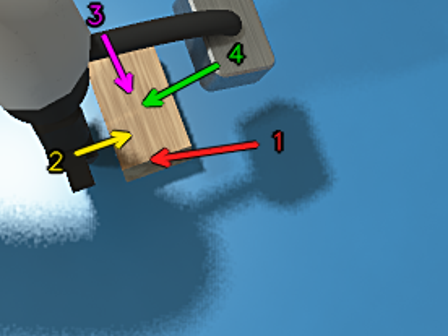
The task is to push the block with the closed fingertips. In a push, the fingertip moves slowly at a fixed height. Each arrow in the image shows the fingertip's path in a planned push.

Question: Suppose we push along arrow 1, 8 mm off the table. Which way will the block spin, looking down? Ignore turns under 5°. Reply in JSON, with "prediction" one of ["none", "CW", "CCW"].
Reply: {"prediction": "CW"}

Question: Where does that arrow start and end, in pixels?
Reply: From (255, 144) to (154, 159)
